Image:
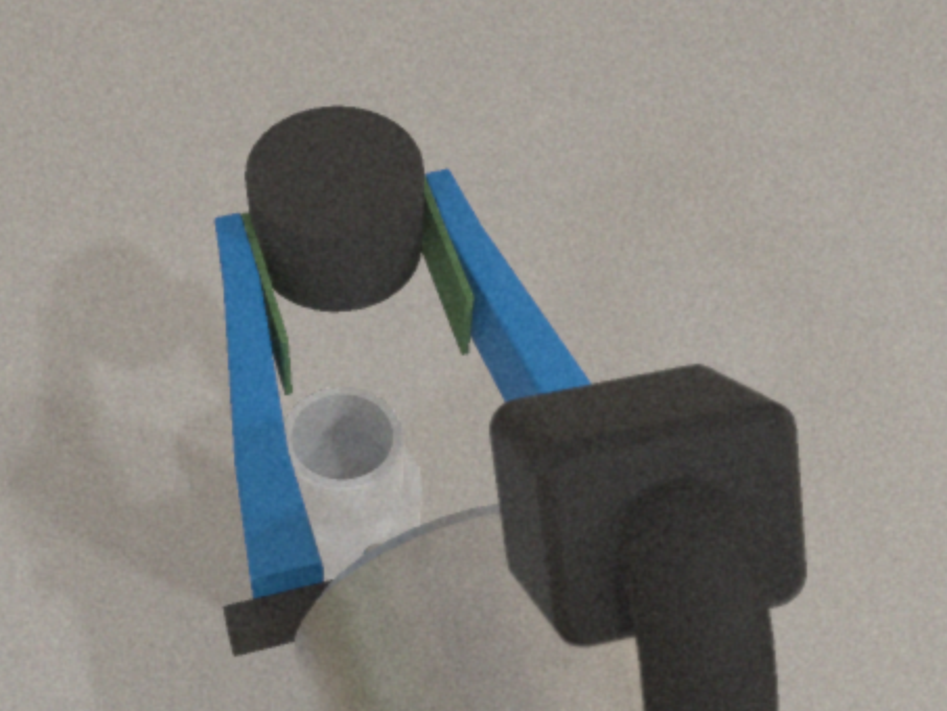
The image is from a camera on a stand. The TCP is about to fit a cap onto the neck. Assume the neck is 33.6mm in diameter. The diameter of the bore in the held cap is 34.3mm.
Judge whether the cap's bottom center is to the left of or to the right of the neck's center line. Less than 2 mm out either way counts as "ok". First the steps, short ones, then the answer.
Bottom at (338, 246), neck at (342, 436)
Gap along the axis ≈ 71.7 mm
Pushed straight on, it lands at (342, 422)
Its miss has a component of 1.1 px to the right
Scale that way ≈ 3.71 px/mm
Offset = 1.1 / 3.71 = 0.3 mm
Answer: ok
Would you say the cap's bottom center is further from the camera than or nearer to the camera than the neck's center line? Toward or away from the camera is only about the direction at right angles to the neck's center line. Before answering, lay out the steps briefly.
Bottom at (338, 246), neck at (342, 436)
Gap along the axis ≈ 71.7 mm
Pushed straight on, it lands at (342, 422)
Its miss has a component of 13.5 px further from the camera
Scale that way ≈ 3.09 px/mm
Offset = 13.5 / 3.09 = 4.4 mm
Answer: Further
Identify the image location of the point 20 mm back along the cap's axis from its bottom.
(335, 185)
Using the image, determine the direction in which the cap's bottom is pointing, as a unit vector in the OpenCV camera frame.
[0.03, 0.52, 0.85]
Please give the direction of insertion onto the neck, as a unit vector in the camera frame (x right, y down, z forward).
[0.02, 0.52, 0.85]
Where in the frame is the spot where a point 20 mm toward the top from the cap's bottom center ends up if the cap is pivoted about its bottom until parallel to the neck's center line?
(336, 185)
